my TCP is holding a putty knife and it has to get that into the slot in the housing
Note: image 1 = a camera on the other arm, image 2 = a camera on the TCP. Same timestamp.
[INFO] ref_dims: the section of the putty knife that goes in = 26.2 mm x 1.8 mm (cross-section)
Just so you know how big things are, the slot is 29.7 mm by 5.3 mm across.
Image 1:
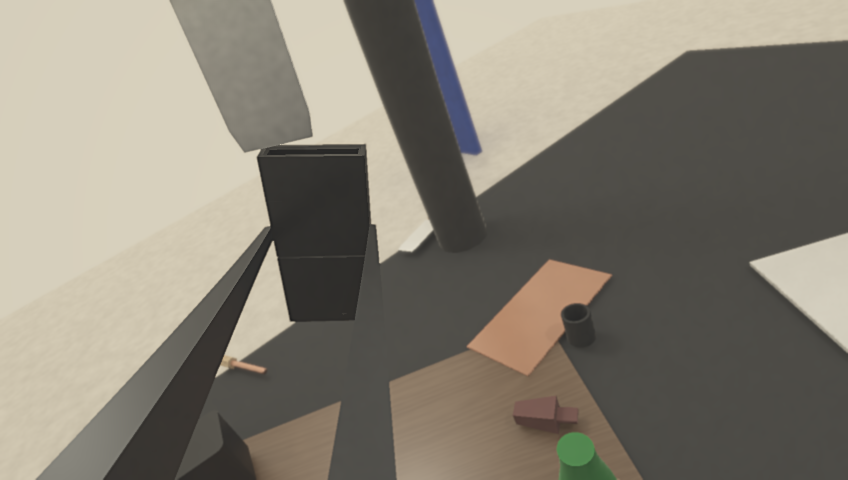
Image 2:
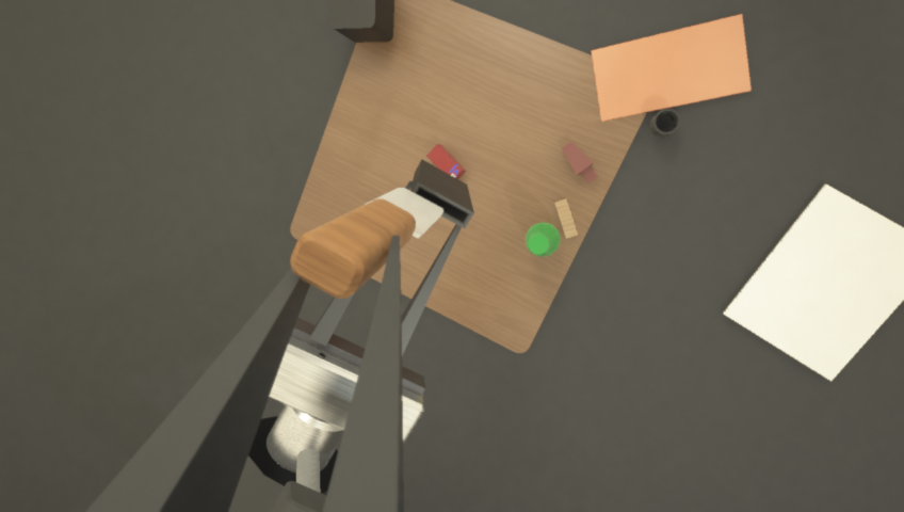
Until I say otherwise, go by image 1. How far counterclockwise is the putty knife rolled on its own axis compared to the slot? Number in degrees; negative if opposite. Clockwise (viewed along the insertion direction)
3

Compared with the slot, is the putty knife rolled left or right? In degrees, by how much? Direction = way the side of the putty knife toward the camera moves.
right, 3°

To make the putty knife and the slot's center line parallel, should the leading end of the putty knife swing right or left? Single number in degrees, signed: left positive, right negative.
12

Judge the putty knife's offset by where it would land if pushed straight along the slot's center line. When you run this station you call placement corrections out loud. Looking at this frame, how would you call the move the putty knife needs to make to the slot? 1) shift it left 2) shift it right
2

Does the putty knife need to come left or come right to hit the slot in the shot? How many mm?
Right, 10.5 mm

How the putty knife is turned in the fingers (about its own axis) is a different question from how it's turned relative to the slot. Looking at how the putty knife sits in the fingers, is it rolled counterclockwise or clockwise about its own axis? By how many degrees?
clockwise, 28°
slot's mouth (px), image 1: (312, 150)
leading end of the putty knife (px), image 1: (278, 144)
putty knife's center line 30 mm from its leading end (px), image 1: (240, 49)
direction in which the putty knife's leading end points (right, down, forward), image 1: [0.20, 0.81, 0.55]
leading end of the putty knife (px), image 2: (423, 199)
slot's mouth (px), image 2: (441, 205)
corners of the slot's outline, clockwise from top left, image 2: (419, 188), (468, 214), (463, 223), (414, 196)
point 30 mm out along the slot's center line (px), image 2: (442, 221)
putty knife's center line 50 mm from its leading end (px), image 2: (399, 215)
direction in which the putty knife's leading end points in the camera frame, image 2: [0.15, -0.25, 0.96]
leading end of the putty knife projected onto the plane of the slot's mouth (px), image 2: (423, 197)
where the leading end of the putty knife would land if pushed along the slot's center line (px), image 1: (280, 151)

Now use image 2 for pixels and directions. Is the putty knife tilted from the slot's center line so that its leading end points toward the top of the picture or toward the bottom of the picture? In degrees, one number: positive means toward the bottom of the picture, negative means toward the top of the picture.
6

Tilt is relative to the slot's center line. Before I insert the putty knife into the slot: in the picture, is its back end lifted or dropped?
Lifted
